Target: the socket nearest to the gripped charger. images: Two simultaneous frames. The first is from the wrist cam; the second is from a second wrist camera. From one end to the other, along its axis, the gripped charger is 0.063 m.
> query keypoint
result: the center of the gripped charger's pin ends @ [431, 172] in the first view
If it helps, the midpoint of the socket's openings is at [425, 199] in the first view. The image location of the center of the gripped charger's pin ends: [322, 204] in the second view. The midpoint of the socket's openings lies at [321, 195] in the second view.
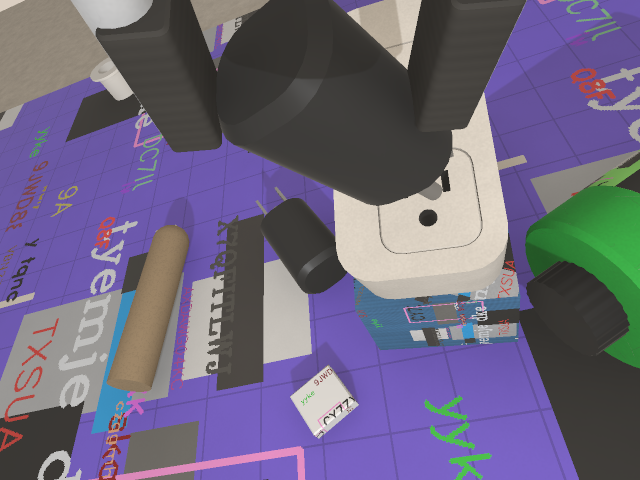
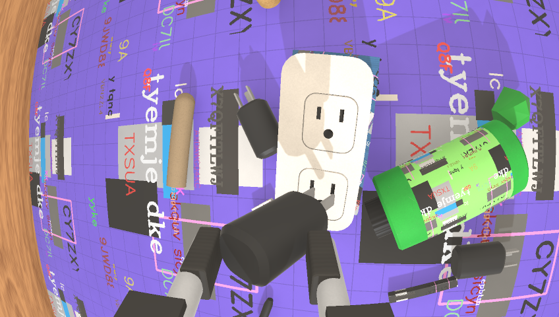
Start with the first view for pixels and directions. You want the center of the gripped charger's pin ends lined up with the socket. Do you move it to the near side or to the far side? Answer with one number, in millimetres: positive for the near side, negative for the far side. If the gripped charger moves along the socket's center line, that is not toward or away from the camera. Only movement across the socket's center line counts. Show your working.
The first view: tip at [431, 172], socket at [425, 199]
The second view: tip at [322, 204], socket at [321, 195]
Let g be the gap along the axis, d the offset away from the first view's camera, and s the offset to the right in the first view
s ≈ 3.5 mm
In the first view it looks 6.6 mm out along the axis: 0.39 g + 0.92 d - 0.03 s = 6.6
In the second view it looks 4.1 mm out along the axis: 0.46 g - 0.83 d - 0.33 s = 4.1
Solving: g = 13.9 mm, d = 1.4 mm
So: 1.4
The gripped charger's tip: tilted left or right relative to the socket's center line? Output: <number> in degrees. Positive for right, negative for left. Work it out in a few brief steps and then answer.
Tip at [431, 172]
50 mm back along its center line: [308, 92]
If it were straight, that would be at [401, 48]
The difference has a component of 103.7 px left
At about 5.56 px/mm, that's 103.7 / 5.56 = 18.7 mm
Its rear end leans asin(18.7 / 50) = 22° that way, so its tip points right
So: 22
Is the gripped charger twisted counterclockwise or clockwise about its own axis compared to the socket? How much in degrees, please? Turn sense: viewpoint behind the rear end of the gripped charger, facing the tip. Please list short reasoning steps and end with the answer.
Across its tip, its midline runs from [409, 181] to [455, 163]
Matched to the socket, that would run from [408, 181] to [455, 164]
So it's rolled about 2° counterclockwise
So: Counterclockwise, 2 degrees
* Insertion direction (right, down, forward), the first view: [0.33, 0.29, 0.90]
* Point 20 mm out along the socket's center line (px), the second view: [314, 210]
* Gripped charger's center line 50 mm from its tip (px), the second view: [260, 245]
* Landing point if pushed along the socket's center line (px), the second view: [327, 193]
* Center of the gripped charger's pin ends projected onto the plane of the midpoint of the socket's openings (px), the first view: [436, 192]
